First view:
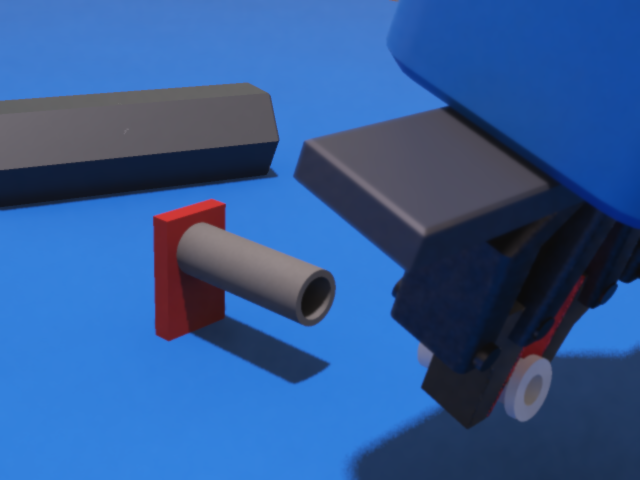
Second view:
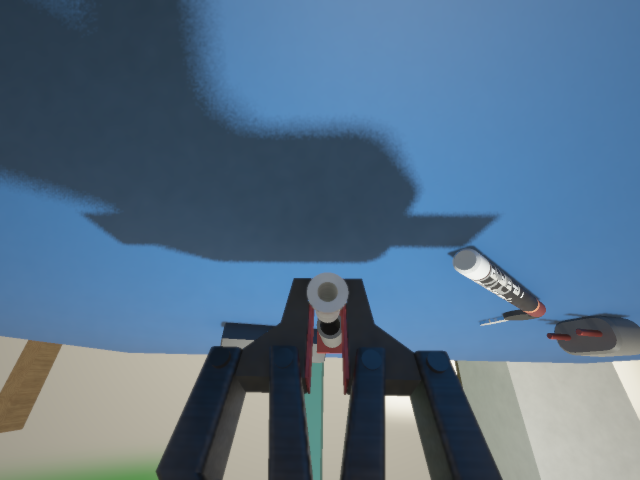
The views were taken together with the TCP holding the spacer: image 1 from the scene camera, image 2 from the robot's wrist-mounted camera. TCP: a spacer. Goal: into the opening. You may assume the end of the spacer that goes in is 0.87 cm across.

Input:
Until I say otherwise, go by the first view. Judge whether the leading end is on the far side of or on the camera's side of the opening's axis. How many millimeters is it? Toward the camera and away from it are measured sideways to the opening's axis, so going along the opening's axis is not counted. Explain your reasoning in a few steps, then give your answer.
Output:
Leading end at (431, 345), opening at (316, 298)
Gap along the axis ≈ 29.5 mm
Pushed straight in, it lands at (316, 297)
Its miss has a component of 0.5 px towards the camera
Scale that way ≈ 2.84 px/mm
Offset = 0.5 / 2.84 = 0.2 mm
Answer: 0.2 mm to the camera's side
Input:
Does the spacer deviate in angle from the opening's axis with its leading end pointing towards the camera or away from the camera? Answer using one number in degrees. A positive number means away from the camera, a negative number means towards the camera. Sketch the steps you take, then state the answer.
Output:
If it were straight, the spacer would be seen about 61° from end-on
It's seen about 59° from end-on
Its rear end leans 61 - 59 = 2° towards the camera, so its leading end points away from the camera
Answer: 2
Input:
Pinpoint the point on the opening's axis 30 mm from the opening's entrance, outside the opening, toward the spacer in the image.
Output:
(433, 347)
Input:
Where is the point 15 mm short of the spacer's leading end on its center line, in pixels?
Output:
(497, 374)
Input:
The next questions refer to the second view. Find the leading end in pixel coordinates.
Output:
(327, 310)
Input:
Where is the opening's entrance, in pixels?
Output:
(330, 324)
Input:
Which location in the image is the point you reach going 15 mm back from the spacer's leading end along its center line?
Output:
(327, 299)
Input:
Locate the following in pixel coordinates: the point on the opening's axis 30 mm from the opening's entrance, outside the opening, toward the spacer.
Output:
(327, 309)
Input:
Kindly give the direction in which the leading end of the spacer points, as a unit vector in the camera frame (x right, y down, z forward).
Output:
[0.02, 0.48, 0.88]
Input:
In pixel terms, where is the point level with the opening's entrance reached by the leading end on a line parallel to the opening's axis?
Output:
(330, 325)
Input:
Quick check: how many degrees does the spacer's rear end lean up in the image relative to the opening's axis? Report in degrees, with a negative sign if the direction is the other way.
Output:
0
